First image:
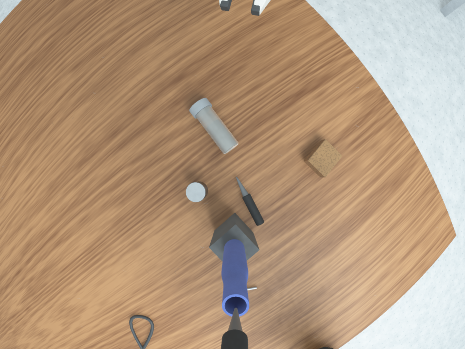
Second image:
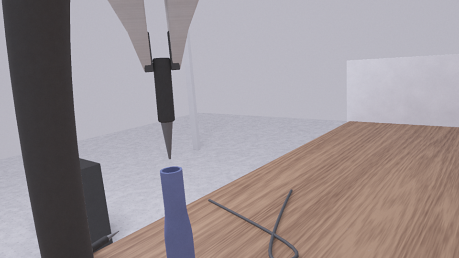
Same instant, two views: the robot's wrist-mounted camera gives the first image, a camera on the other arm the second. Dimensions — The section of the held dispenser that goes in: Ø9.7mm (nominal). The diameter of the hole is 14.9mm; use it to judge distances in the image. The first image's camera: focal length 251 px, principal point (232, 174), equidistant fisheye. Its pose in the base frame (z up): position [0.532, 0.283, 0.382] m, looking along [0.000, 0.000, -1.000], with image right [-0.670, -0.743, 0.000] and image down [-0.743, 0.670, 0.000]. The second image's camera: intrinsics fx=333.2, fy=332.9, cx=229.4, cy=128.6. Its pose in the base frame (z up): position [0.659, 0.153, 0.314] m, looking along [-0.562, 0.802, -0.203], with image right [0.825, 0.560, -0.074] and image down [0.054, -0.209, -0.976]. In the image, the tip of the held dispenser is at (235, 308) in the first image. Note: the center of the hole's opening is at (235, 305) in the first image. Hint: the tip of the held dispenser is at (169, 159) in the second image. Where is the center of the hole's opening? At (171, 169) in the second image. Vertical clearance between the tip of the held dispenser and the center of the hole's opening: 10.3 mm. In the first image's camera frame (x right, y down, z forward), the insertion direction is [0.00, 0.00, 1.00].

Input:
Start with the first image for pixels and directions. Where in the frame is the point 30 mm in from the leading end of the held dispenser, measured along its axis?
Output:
(234, 337)
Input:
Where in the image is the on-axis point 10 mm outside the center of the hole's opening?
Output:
(235, 313)
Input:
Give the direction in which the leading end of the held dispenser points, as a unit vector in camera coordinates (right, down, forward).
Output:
[0.03, -0.02, 1.00]
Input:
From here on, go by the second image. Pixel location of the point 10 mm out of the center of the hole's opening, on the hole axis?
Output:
(169, 158)
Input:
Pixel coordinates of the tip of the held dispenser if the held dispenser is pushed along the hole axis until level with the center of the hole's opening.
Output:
(171, 171)
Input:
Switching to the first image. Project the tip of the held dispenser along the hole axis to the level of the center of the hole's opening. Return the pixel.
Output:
(235, 301)
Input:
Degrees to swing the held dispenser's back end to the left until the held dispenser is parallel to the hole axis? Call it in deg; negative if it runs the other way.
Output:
-1.7
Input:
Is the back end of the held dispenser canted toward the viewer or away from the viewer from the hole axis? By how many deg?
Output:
away, 1.2 deg
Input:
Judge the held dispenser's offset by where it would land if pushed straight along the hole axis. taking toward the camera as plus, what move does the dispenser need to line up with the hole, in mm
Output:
-3.6 mm
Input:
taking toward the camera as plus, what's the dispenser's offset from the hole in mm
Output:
+3.6 mm
